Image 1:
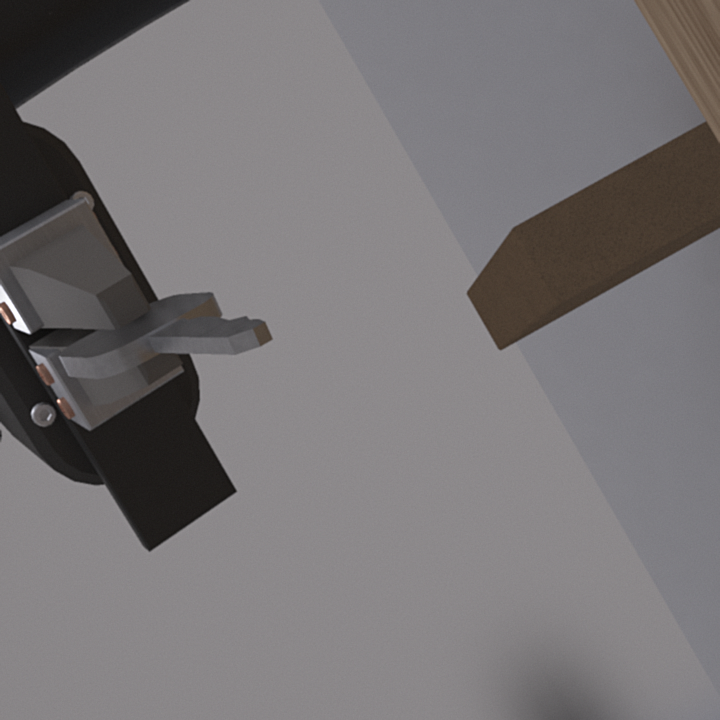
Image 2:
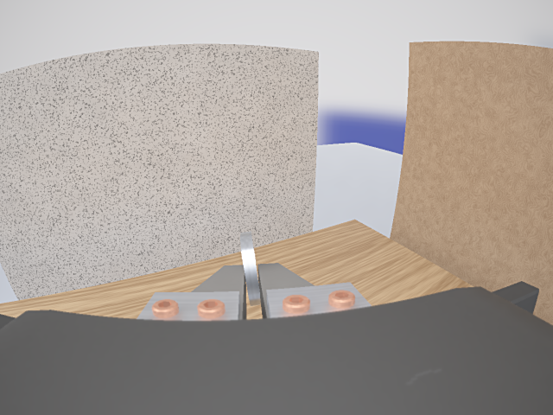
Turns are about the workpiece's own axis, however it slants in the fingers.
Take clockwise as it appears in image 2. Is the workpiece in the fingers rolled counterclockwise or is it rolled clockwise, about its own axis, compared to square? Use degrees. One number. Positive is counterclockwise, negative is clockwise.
5.1
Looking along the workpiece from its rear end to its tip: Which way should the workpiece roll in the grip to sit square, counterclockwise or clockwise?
clockwise
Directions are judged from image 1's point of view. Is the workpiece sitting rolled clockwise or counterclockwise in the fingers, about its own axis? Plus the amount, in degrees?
5.1° clockwise
